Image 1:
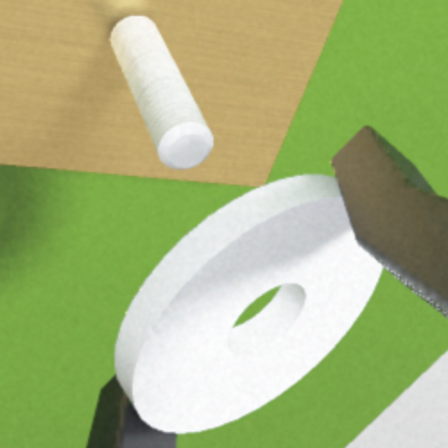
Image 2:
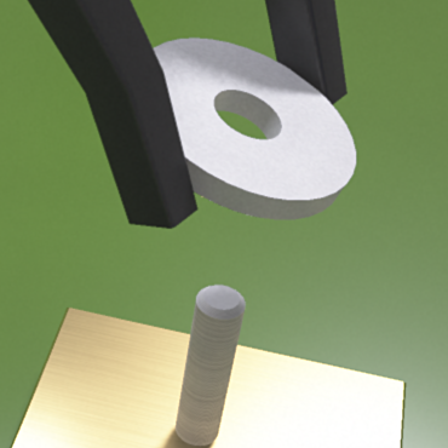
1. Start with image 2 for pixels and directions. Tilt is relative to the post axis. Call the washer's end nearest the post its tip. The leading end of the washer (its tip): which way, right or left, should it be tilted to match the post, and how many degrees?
Right, 17°

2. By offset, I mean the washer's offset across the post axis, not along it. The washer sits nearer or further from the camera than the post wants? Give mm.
Further, 2.2 mm.

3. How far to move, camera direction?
2.2 mm toward the camera.

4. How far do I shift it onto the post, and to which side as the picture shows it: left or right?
3.1 mm to the right
